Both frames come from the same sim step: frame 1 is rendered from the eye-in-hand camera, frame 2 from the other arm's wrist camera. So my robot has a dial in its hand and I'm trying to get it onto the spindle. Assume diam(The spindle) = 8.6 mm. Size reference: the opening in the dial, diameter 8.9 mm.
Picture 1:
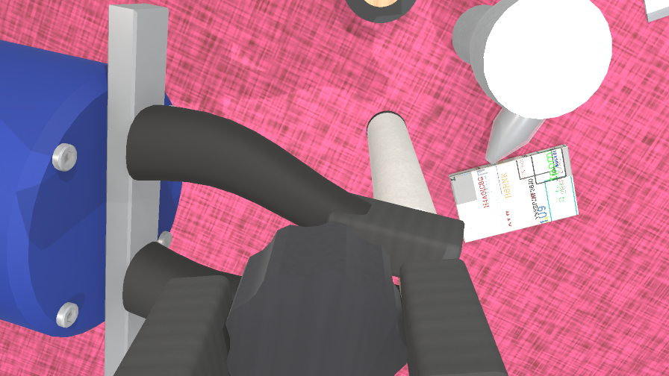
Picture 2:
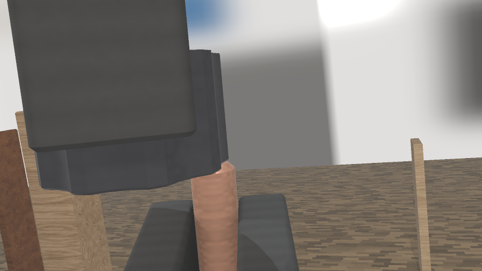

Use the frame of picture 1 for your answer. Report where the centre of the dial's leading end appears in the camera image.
(320, 290)
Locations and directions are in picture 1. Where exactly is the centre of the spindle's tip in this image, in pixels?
(432, 335)
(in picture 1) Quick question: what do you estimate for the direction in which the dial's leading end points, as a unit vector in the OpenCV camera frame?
[0.03, -0.36, 0.93]
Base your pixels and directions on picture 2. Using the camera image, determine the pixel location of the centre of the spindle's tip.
(211, 163)
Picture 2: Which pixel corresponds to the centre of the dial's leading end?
(139, 170)
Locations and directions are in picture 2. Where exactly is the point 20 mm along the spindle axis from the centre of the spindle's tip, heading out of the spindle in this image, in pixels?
(202, 57)
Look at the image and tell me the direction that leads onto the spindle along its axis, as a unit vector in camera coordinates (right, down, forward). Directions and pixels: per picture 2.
[0.08, 0.99, 0.13]
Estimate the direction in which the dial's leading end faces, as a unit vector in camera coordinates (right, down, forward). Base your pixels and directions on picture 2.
[0.08, 0.99, 0.13]
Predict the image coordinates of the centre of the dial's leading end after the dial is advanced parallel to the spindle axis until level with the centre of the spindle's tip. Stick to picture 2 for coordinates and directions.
(142, 196)
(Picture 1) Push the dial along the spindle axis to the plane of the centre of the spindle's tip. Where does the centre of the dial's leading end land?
(321, 278)
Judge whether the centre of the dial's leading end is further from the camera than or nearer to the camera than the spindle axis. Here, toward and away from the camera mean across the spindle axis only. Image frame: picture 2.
nearer
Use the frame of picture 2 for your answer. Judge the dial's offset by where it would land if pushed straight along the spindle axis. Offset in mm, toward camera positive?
19 mm
